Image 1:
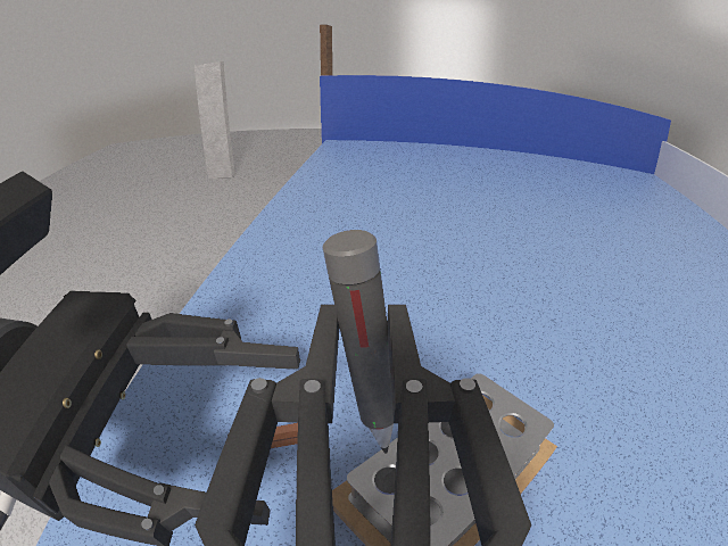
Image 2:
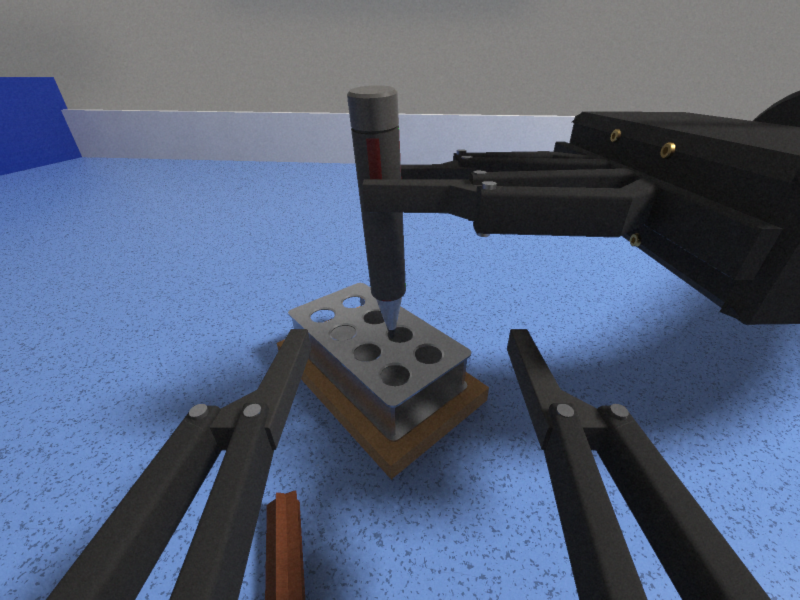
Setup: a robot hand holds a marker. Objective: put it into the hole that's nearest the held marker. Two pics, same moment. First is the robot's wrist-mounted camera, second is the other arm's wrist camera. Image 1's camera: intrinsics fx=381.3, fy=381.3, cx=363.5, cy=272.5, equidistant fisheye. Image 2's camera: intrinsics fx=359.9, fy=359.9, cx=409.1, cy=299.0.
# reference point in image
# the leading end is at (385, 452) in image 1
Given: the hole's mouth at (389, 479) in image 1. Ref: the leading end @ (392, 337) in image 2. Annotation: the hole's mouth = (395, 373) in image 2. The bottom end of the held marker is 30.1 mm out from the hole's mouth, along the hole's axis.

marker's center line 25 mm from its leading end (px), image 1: (380, 424)
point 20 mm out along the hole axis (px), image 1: (391, 463)
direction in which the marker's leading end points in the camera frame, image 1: [0.13, 0.85, 0.51]
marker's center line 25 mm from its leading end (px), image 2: (389, 302)
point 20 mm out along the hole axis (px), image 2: (394, 347)
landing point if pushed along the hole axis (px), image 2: (393, 378)
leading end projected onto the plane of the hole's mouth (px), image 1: (383, 477)
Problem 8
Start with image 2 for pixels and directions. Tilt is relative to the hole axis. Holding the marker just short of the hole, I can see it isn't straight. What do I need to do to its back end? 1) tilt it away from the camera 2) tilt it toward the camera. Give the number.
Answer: 1
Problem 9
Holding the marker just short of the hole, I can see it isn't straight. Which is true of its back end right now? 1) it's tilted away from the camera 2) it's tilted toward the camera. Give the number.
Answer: 2
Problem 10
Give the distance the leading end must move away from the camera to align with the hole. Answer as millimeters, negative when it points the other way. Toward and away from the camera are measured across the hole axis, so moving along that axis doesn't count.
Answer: 3.6
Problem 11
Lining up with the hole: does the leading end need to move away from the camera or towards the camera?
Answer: away
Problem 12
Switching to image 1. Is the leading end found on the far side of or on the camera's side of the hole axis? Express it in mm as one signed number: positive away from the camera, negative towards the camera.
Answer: 0.5
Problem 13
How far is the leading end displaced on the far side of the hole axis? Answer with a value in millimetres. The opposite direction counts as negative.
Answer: 0.5
